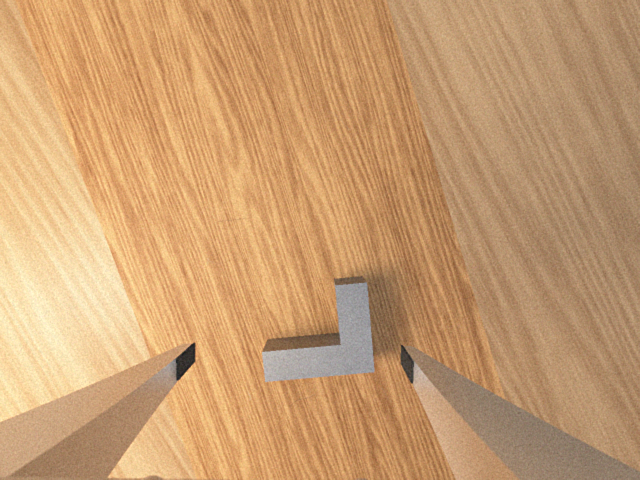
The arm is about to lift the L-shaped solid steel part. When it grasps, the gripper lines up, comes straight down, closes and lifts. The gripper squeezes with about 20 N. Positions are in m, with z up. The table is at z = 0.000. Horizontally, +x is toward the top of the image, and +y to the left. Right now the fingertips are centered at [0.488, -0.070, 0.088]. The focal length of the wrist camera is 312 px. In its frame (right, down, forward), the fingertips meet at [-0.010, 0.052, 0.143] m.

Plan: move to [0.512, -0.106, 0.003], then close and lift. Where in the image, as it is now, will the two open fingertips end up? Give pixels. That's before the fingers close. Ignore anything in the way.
[290, 269] and [420, 270]

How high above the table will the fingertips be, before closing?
0.003 m

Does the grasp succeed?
No
